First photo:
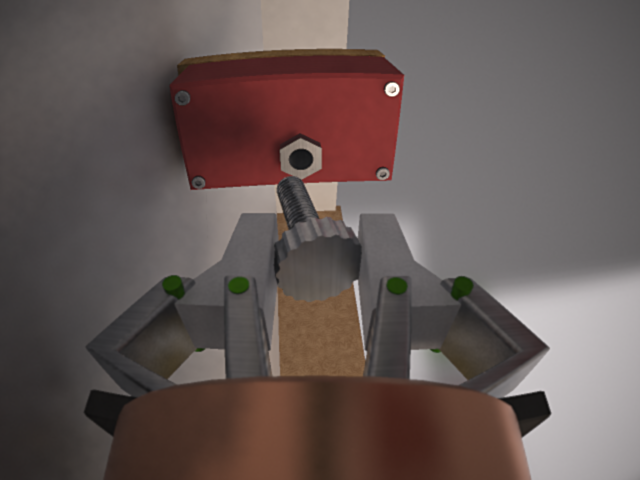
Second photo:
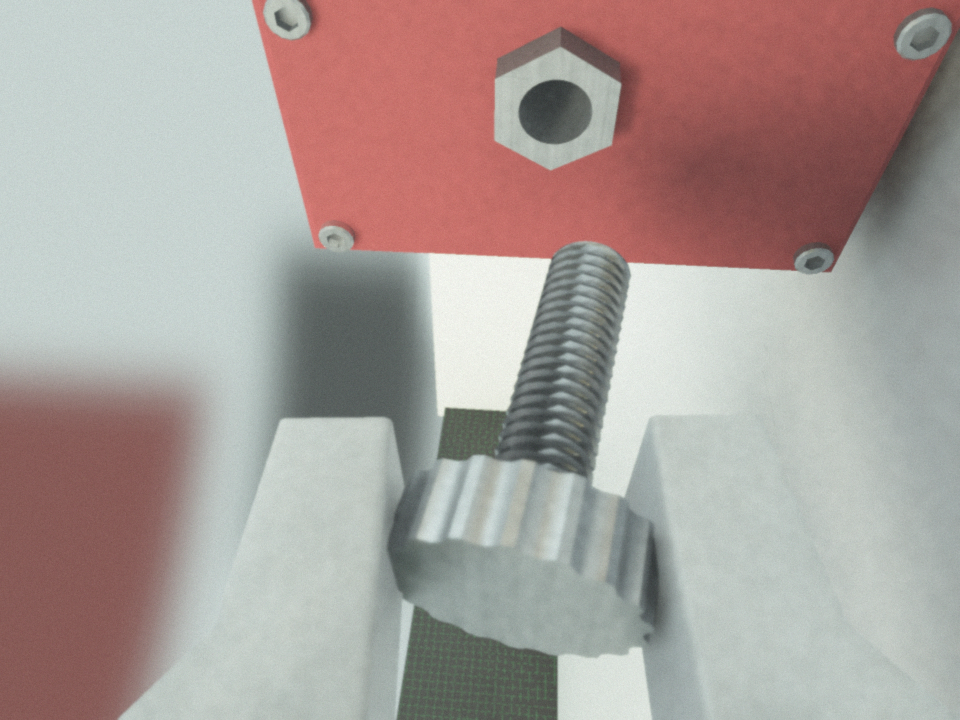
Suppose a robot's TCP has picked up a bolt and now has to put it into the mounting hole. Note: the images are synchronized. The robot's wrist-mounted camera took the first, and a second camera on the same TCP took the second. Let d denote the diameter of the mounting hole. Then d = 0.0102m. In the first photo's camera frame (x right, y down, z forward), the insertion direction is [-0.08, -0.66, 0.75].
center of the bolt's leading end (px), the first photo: (290, 187)
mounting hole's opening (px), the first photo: (301, 159)
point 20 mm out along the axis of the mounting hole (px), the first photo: (303, 185)
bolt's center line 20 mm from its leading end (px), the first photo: (303, 222)
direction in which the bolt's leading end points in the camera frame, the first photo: [-0.26, -0.63, 0.73]
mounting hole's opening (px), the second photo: (555, 113)
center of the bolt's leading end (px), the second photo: (589, 270)
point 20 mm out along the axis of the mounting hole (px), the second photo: (552, 208)
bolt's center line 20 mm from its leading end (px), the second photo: (557, 405)
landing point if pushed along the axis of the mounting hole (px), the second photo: (586, 136)
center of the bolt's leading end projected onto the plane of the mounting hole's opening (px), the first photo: (289, 152)

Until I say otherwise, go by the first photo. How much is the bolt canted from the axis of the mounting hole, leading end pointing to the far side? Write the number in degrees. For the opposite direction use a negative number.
0

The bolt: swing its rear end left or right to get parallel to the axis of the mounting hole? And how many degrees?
10° left

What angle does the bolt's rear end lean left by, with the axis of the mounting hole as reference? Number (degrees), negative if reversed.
-10

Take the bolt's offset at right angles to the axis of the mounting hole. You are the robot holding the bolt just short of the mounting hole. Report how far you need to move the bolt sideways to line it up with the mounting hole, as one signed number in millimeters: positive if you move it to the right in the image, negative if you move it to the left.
+4.7 mm

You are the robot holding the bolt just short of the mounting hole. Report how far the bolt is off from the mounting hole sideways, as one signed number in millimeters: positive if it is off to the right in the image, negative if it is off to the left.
-4.7 mm

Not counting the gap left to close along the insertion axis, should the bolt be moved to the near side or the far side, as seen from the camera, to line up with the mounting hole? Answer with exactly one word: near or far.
far

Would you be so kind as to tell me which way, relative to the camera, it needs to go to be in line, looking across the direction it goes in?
Away from the camera

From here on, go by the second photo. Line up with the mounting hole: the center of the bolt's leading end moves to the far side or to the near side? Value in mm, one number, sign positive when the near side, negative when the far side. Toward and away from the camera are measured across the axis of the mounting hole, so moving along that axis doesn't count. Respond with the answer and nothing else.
3.9
